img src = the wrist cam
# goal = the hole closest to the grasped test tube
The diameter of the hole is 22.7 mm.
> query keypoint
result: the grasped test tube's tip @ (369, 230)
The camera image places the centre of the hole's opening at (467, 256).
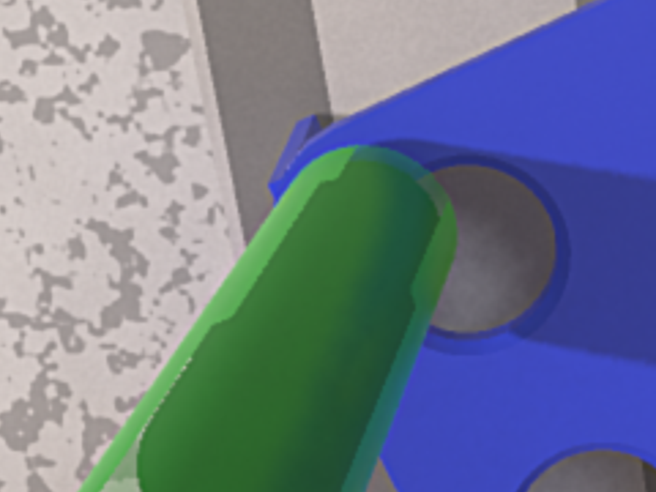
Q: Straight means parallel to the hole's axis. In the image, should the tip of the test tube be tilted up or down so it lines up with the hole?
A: down
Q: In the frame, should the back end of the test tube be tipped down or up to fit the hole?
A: up
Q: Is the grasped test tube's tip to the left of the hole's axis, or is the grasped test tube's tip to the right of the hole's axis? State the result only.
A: left
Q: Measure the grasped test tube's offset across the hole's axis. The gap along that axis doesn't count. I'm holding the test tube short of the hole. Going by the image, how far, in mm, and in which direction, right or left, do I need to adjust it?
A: 12.1 mm, right
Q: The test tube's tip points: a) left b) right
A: b
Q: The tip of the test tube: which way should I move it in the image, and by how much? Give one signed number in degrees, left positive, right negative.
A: 7.4°
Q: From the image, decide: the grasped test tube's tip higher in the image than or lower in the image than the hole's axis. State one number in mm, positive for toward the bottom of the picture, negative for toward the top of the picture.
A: -4.2
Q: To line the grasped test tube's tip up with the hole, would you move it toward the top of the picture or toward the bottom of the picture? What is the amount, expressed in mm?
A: 4.2 mm down
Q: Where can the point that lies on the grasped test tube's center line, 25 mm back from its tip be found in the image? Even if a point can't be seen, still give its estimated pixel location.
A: (332, 300)
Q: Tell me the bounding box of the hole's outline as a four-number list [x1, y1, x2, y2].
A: [377, 167, 558, 343]
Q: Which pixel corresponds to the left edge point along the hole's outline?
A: (377, 257)
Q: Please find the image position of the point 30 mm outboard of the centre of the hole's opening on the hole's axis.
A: (471, 316)
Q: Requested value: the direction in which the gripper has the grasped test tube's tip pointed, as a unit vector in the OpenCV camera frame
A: [0.10, -0.38, 0.92]
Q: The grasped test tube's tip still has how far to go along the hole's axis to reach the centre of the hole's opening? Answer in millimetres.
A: Hard to tell from nearly end-on: probably 0 to 24 mm. A look from the side would settle it.
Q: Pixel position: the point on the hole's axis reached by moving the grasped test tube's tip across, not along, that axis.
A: (468, 262)
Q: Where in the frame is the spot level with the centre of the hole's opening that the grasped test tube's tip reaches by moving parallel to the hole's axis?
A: (370, 224)
